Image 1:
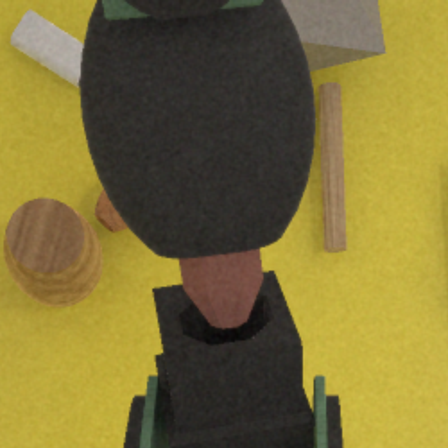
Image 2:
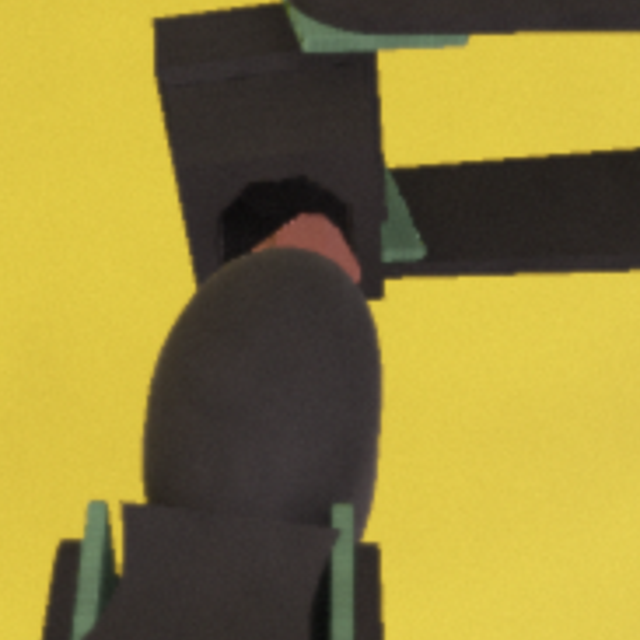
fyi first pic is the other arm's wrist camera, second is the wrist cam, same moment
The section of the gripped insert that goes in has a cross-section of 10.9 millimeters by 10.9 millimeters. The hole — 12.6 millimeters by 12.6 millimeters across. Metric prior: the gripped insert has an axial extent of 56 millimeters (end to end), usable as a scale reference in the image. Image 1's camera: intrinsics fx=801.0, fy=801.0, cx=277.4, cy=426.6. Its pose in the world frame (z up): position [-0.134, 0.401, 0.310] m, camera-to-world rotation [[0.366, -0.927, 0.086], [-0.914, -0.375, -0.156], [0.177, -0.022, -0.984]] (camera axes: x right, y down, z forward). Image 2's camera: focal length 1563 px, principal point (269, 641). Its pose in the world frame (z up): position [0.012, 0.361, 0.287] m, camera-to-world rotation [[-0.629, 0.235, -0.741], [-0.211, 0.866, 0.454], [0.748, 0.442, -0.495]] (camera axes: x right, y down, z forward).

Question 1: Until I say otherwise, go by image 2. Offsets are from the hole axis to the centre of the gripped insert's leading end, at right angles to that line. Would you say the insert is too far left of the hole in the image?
No
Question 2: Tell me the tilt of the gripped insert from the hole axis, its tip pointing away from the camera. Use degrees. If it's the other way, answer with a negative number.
-1
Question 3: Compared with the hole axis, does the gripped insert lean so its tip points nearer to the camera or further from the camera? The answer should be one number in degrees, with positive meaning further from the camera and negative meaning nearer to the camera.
-1
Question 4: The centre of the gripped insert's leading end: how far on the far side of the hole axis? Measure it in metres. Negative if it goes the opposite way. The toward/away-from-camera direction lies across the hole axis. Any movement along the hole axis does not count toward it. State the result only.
-0.0005
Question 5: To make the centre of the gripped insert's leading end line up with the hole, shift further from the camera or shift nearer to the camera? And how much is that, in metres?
0.0005 m further
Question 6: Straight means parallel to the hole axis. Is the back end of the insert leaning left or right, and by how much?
Left, 13°
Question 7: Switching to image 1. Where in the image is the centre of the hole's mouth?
(223, 314)
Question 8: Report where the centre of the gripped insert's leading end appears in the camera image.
(229, 320)
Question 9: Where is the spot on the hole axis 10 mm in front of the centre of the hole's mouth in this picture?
(217, 253)
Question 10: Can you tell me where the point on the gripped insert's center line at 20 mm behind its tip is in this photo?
(208, 178)
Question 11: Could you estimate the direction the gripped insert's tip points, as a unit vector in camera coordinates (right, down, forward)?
[0.10, 0.85, 0.52]
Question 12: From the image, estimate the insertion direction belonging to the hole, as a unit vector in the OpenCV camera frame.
[0.04, 0.73, 0.69]
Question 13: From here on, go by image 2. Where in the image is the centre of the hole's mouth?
(284, 236)
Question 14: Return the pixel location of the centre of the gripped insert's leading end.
(312, 235)
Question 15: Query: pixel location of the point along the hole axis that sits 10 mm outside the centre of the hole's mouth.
(289, 305)
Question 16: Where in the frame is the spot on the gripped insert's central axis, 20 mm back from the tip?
(278, 383)
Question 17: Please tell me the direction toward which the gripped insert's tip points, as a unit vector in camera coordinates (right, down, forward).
[0.17, -0.82, 0.55]
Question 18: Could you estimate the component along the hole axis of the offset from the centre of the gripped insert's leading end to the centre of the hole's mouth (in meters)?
0.0007
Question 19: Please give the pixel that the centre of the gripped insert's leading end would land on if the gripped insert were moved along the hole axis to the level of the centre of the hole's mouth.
(311, 230)
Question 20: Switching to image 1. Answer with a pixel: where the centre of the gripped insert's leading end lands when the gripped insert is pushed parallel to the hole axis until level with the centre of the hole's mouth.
(229, 324)
